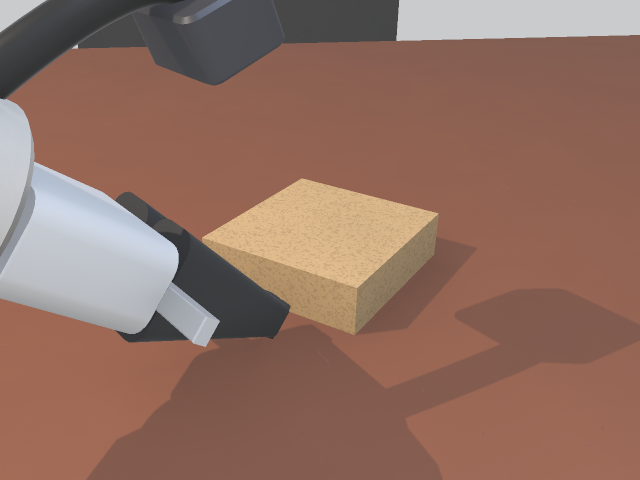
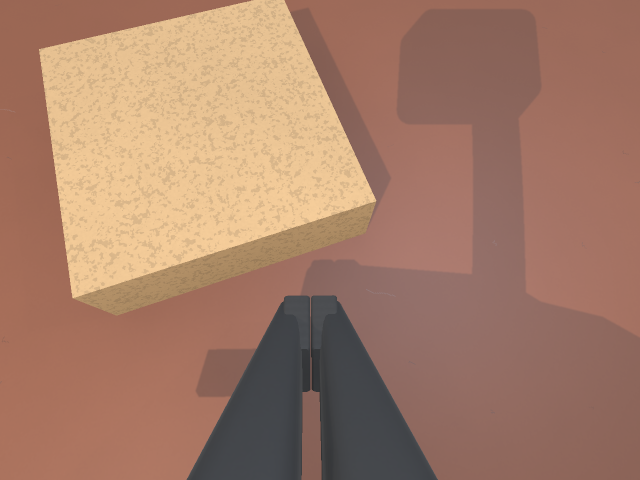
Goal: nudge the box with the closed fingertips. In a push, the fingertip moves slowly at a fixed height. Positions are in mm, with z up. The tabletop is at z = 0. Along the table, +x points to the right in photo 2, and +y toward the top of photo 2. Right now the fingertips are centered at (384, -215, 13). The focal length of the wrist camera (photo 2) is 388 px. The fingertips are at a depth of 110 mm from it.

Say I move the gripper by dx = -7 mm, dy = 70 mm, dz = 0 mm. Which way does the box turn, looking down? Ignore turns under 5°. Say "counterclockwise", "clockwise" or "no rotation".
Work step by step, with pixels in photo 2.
The push goes from (310, 316) to (293, 115).
In photo 2, it goes mostly up.
The center of mass is at (205, 142).
The push's line passes right of the center of mass.
Pushing up, right of the center of mass, turns it counterclockwise.
Answer: counterclockwise

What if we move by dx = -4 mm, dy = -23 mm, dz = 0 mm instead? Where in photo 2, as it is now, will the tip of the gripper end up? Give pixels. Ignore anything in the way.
(293, 406)
